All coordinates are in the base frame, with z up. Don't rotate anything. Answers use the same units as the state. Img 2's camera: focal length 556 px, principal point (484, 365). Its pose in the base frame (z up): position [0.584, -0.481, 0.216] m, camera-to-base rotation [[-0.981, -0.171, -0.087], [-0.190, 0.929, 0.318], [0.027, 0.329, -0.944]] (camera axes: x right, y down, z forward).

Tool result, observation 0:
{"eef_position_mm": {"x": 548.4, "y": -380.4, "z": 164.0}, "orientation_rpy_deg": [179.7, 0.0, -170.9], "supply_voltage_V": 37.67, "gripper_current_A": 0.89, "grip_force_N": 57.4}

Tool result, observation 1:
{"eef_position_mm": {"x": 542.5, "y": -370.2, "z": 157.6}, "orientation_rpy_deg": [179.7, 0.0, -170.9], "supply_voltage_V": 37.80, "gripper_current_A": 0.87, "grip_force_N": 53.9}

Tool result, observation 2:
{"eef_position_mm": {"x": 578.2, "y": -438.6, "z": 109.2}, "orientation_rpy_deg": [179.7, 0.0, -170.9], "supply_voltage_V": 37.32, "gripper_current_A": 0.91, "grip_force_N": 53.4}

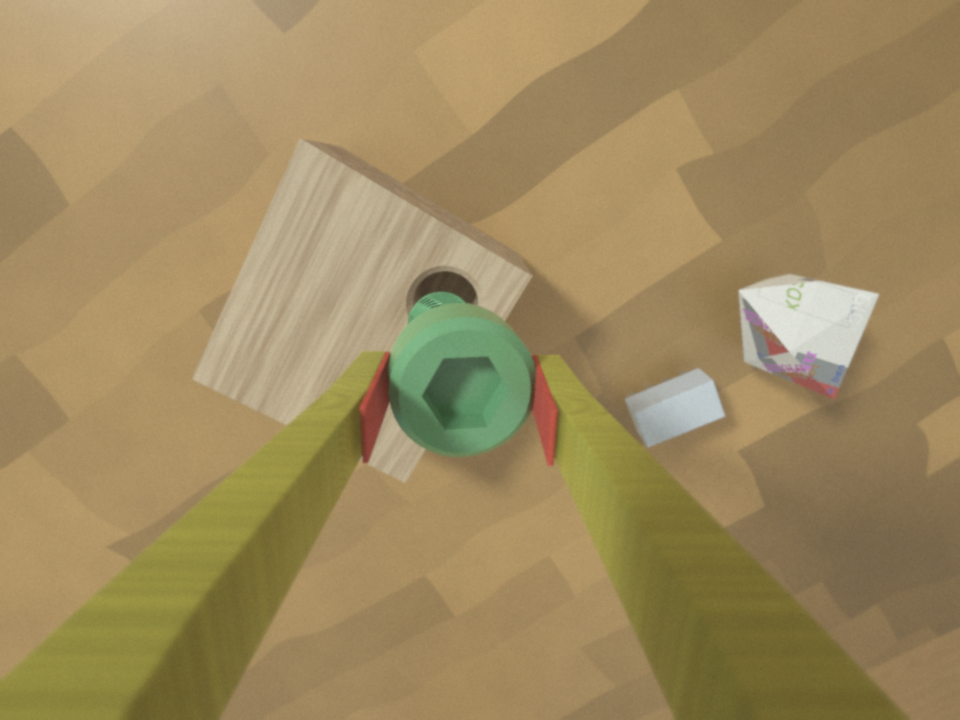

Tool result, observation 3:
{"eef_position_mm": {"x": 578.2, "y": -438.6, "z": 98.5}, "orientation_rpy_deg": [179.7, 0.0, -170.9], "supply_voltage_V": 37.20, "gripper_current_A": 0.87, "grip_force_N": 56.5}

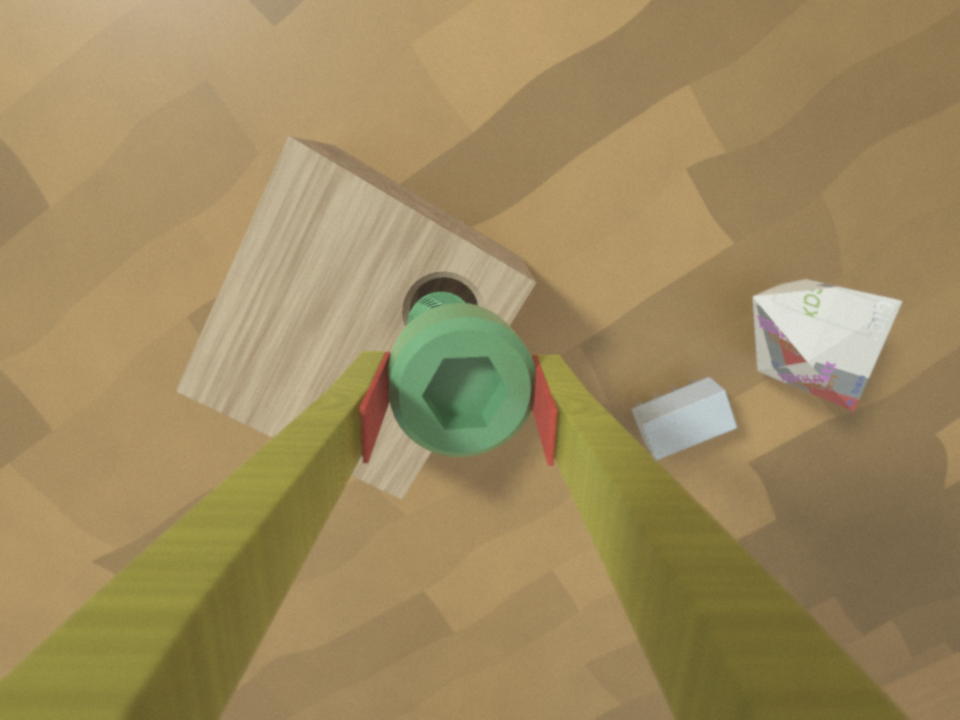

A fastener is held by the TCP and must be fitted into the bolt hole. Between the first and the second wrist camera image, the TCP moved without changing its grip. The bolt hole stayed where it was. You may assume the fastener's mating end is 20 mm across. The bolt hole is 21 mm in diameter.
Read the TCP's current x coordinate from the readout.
578.2
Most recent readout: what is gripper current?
0.87 A
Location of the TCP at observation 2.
{"x": 578.2, "y": -438.6, "z": 109.2}
